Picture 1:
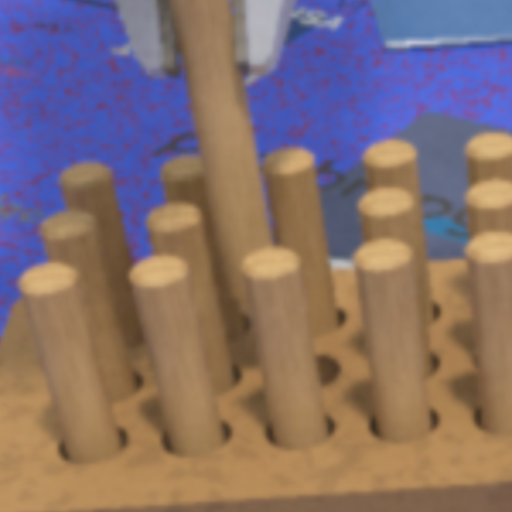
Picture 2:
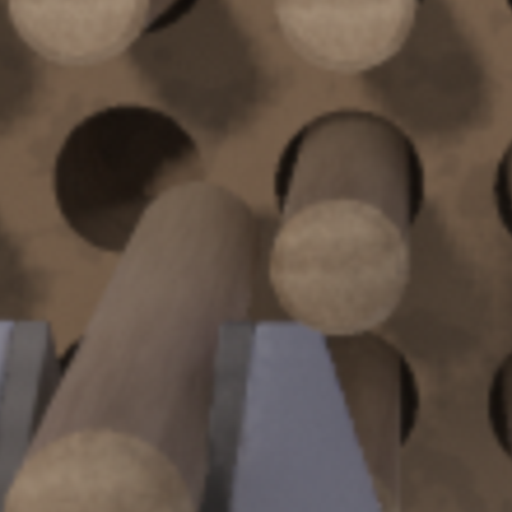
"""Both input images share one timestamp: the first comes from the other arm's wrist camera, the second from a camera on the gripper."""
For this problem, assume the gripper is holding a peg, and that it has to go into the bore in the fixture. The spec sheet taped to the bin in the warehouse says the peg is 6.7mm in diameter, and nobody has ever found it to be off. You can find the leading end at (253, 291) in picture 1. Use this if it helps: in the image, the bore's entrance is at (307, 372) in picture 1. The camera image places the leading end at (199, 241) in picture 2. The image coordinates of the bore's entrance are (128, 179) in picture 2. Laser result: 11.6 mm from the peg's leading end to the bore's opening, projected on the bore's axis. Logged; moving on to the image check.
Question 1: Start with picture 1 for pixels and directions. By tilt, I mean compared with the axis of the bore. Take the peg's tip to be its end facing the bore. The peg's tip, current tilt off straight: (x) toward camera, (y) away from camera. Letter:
x
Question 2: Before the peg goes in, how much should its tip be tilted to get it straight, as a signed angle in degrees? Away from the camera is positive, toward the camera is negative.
+2°
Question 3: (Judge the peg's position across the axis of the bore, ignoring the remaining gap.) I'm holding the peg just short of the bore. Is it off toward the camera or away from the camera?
It's off away from the camera.
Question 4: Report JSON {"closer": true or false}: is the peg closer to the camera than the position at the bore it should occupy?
{"closer": false}
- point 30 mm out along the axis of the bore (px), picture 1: (270, 156)
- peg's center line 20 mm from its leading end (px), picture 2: (160, 348)
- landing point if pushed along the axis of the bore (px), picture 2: (216, 201)
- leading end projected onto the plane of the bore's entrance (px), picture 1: (268, 370)
